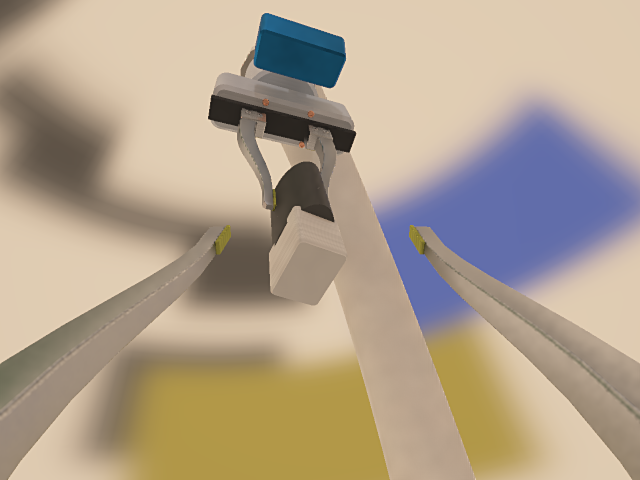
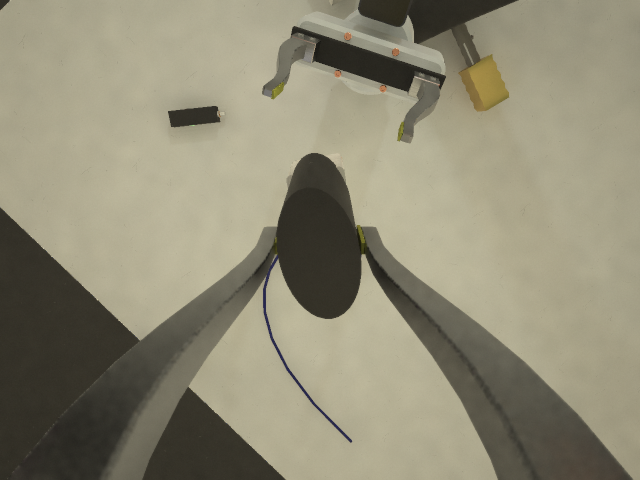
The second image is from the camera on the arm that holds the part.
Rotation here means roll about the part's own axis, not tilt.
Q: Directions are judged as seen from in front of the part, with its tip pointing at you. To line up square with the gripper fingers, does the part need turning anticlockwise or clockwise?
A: anticlockwise
